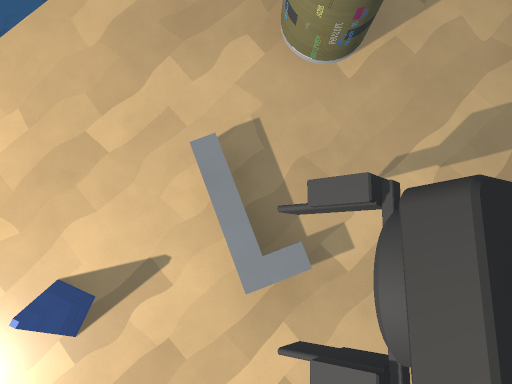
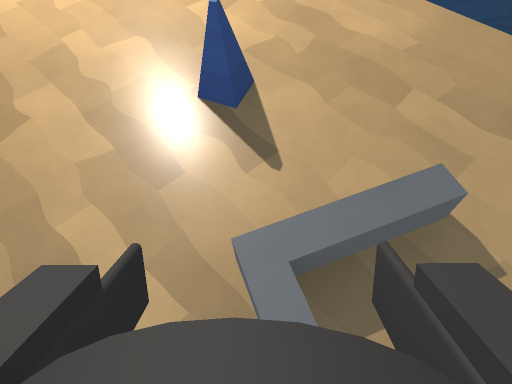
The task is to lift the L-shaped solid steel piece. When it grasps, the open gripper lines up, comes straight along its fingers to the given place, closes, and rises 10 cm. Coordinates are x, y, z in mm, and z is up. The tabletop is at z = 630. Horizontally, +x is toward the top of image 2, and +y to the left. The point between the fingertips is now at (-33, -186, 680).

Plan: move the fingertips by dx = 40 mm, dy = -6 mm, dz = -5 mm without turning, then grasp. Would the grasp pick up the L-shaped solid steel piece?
No.

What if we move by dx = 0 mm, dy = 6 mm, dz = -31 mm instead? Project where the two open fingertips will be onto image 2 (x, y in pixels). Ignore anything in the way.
(155, 300) and (338, 300)

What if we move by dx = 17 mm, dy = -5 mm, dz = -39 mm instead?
(191, 267) and (355, 266)

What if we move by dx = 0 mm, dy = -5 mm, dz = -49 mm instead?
(192, 311) and (357, 311)

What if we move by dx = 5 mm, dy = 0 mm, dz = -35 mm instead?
(174, 291) and (349, 291)

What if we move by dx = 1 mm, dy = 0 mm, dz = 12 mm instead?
(133, 257) and (384, 255)

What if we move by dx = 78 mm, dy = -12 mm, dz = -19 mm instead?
(210, 133) and (358, 131)
